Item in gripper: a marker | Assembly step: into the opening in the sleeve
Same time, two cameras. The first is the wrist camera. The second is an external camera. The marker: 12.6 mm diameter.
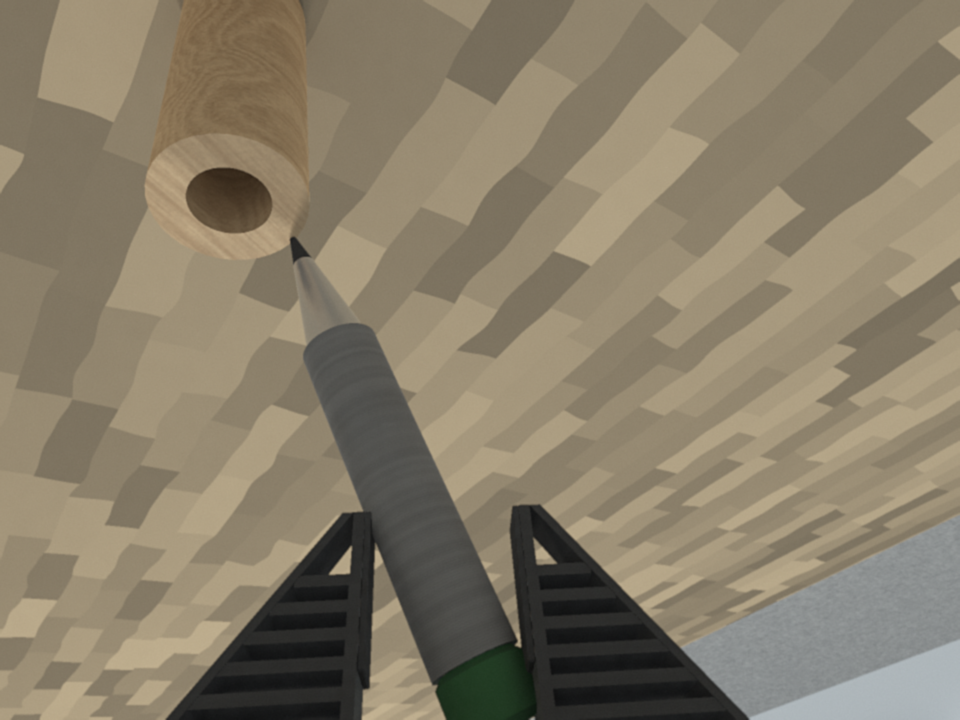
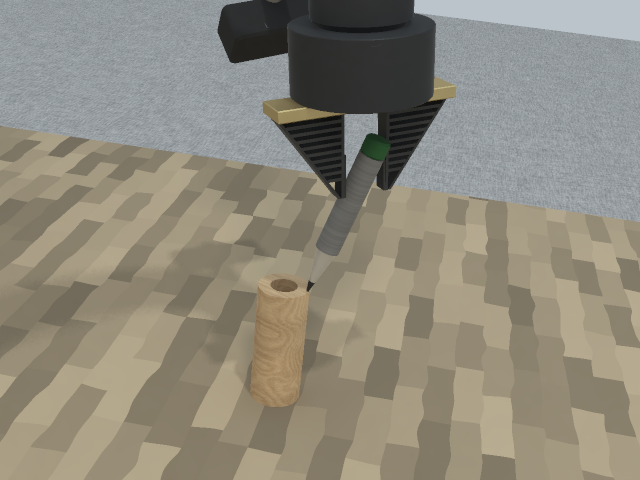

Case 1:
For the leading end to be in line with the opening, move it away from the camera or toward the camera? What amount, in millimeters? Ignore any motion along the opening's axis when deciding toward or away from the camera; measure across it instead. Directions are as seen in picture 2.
Away, 4 mm
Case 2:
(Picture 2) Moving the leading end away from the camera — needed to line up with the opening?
Yes
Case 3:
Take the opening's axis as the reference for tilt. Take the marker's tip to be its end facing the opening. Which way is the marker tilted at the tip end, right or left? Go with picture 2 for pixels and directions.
Left
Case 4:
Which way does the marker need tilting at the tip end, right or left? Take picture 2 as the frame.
Right
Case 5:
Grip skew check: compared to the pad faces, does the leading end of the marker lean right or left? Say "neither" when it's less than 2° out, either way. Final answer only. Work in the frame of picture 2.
Left
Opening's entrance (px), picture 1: [229, 201]
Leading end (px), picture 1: [292, 239]
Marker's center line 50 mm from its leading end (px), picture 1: [392, 471]
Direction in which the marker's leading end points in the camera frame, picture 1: [-0.42, -0.78, 0.46]
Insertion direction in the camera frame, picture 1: [-0.16, -0.77, 0.62]
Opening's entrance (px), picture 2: [284, 285]
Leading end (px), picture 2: [307, 291]
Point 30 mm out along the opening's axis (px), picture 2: [288, 232]
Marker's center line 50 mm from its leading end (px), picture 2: [346, 207]
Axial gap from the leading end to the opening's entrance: 0 mm
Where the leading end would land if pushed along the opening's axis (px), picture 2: [307, 291]
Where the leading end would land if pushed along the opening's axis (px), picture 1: [292, 237]
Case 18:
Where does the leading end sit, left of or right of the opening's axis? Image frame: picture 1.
Right
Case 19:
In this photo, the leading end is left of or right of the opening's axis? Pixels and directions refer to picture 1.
Right
